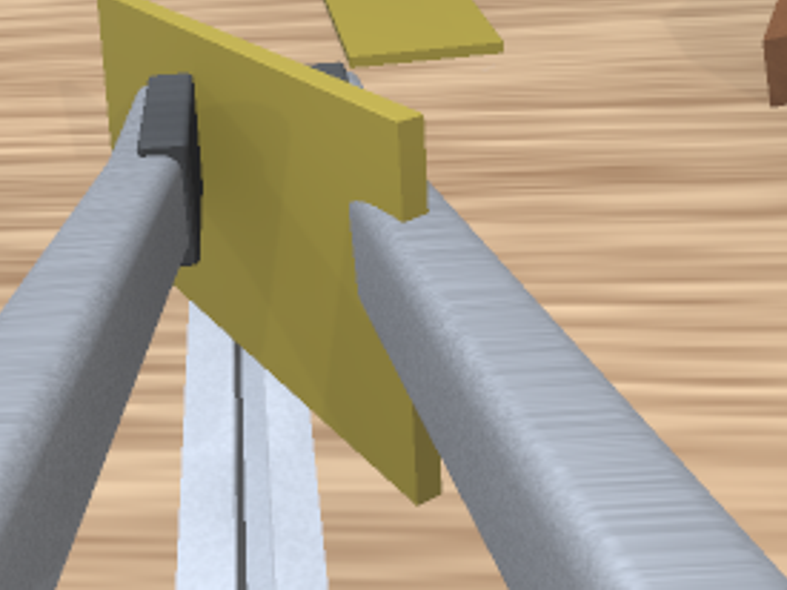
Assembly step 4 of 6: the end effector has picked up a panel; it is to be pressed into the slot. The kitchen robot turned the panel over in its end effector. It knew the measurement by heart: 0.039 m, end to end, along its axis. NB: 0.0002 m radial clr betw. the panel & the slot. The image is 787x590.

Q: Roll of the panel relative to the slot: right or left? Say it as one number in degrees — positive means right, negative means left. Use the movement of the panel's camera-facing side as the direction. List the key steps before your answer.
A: Across its lower end, its midline runs from x=234, y=341 to x=255, y=333
Matched to the slot, that would run from x=232, y=338 to x=256, y=337
So it's rolled about 30° right
Answer: 30
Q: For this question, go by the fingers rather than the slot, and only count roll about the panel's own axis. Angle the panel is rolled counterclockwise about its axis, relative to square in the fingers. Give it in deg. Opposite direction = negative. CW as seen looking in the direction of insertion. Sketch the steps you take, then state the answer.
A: Across its lower end, its midline runs from x=234, y=341 to x=255, y=333
Square in the fingers, that would run from x=232, y=338 to x=256, y=337
So it's rolled about 30° counterclockwise
Answer: 30
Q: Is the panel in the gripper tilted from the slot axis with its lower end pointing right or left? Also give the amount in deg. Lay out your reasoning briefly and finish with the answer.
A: Lower end at x=244, y=337
30 mm back along its center line: x=226, y=105
If it were straight, that would be at x=224, y=121
The difference has a component of 3.8 px right
At about 8.49 px/mm, that's 3.8 / 8.49 = 0.4 mm
Its upper end leans asin(0.4 / 30) = 1° that way, so its lower end points left
Answer: left, 1 degree
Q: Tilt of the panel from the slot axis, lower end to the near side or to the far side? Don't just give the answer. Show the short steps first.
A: If it were straight, the panel would be seen about 51° from end-on
It's seen about 59° from end-on
Its upper end leans 59 - 51 = 8° to the far side, so its lower end points to the near side
Answer: near side
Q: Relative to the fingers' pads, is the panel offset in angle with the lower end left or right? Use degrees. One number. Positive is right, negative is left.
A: 0
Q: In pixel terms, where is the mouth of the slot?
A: x=248, y=382
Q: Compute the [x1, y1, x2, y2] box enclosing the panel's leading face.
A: [119, 231, 442, 508]
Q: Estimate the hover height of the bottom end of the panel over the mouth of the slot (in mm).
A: 6.7 mm
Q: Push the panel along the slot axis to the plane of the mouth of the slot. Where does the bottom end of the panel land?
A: x=248, y=382
